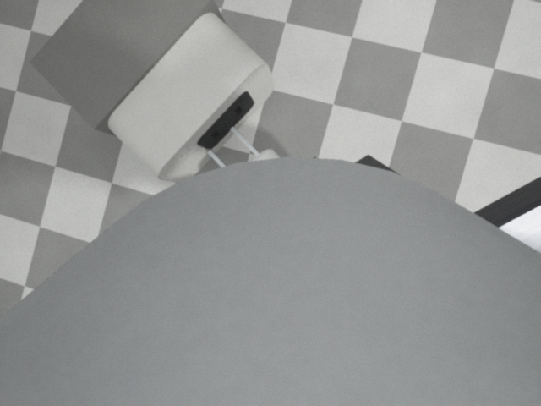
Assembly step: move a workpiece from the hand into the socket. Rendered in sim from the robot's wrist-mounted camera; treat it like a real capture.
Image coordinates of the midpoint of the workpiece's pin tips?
(221, 140)
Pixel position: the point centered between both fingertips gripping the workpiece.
(278, 196)
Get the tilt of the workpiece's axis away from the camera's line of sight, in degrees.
73 degrees
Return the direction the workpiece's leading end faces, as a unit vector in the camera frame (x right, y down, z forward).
[-0.69, -0.72, 0.09]
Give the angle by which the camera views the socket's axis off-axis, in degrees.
72 degrees
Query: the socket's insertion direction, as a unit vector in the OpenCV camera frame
[-0.70, -0.70, 0.09]
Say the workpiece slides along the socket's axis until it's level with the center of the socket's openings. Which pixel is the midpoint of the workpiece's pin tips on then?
(218, 137)
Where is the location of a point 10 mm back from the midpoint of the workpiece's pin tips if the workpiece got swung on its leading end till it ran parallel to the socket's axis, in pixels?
(238, 157)
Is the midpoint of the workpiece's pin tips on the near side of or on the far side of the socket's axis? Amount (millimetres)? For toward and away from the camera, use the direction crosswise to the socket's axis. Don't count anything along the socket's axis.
far side, 5.2 mm
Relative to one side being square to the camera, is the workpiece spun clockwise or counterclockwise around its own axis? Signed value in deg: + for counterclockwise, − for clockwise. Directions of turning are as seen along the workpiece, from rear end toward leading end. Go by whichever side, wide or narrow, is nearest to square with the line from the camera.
+4
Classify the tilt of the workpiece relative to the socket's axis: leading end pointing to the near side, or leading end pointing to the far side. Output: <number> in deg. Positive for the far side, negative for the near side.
0
